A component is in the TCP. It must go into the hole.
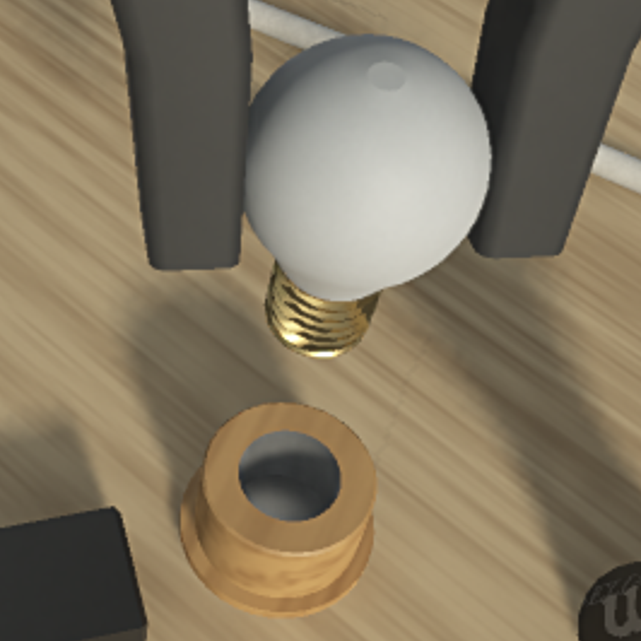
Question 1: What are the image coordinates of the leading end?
(315, 315)
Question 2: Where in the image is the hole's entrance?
(289, 475)
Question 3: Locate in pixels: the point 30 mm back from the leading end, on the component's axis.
(368, 137)
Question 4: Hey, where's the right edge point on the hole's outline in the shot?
(340, 488)
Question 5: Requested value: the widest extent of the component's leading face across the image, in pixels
103 px
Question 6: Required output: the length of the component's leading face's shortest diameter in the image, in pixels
85 px
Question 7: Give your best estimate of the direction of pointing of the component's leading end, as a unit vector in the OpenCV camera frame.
[-0.05, 0.50, 0.87]
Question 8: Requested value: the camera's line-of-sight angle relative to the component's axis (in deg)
34 deg
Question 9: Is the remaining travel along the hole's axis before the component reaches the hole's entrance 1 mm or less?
No
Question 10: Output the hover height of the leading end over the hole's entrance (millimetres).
27 mm
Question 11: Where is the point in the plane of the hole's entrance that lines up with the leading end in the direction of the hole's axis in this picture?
(284, 438)
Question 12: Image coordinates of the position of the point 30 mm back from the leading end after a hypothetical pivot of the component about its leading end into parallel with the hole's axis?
(364, 123)
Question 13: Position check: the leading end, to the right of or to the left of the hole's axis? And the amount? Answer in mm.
Left, 2 mm
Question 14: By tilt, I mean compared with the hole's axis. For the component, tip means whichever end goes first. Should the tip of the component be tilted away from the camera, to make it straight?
No
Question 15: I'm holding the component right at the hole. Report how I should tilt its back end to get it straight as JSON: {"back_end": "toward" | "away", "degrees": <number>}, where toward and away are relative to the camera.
{"back_end": "away", "degrees": 3}
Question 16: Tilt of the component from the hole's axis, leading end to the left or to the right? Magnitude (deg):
Left, 1 deg
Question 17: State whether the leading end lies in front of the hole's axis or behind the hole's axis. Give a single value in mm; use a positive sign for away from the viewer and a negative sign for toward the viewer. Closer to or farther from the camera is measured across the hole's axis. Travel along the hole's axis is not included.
5
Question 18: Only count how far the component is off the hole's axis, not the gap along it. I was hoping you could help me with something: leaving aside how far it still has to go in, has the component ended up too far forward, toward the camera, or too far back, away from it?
back
